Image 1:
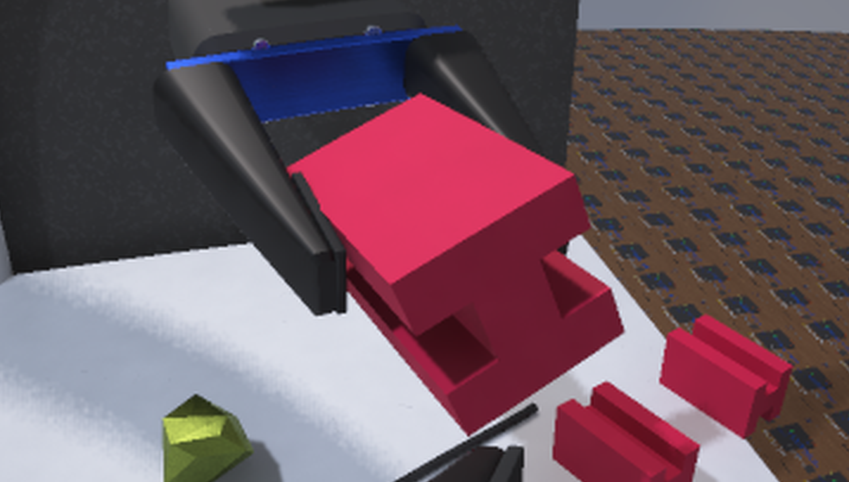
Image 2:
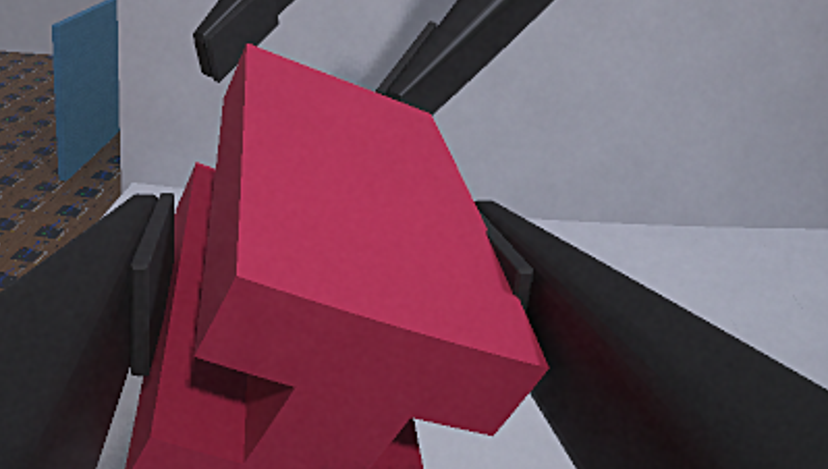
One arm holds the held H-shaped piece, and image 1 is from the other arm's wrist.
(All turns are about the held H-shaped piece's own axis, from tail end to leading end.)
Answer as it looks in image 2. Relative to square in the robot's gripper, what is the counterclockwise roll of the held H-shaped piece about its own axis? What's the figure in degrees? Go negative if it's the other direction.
-20.5
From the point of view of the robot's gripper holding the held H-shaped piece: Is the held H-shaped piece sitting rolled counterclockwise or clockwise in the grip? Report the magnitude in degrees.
clockwise, 20.5°
